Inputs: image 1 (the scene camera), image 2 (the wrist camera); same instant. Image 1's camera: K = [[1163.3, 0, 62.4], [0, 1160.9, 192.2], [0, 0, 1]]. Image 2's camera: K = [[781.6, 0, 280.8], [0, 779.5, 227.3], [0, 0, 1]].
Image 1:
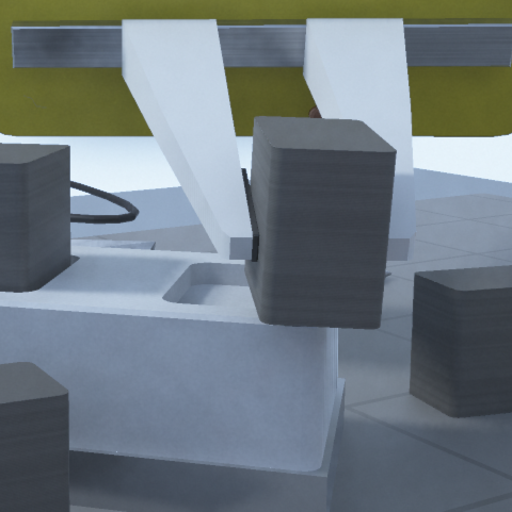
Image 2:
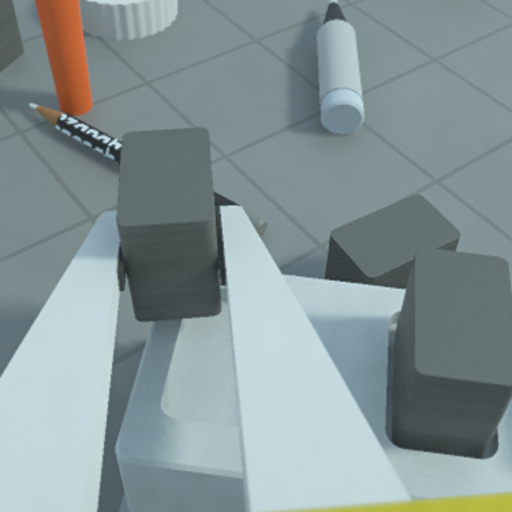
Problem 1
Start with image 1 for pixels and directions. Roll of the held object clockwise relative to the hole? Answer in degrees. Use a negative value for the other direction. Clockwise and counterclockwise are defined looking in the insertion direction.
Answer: -13
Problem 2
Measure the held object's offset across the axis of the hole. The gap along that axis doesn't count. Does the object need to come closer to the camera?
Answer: No.
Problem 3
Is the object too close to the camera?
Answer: Yes.
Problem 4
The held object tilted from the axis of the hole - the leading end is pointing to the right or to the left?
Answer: left
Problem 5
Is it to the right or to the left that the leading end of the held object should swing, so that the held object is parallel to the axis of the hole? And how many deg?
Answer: right, 3°
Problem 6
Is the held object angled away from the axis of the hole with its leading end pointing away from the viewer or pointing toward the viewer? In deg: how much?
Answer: away, 4°
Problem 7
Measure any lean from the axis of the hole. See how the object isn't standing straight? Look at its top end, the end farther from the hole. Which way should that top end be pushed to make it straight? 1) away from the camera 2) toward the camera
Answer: 1
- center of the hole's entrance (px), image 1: [236, 283]
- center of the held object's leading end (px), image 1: [307, 296]
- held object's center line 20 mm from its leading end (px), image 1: [315, 189]
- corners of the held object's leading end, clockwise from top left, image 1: [243, 268], [348, 273], [382, 330], [260, 324]
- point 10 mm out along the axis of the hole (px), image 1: [237, 235]
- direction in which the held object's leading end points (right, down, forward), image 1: [-0.03, 0.97, 0.22]
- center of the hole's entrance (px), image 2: [227, 352]
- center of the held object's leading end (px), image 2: [177, 268]
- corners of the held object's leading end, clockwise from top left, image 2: [138, 226], [215, 220], [222, 316], [134, 323]
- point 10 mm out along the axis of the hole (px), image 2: [226, 326]
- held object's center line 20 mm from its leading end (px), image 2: [170, 207]
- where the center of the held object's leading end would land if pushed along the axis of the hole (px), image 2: [178, 276]
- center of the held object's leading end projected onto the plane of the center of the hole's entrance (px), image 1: [307, 314]
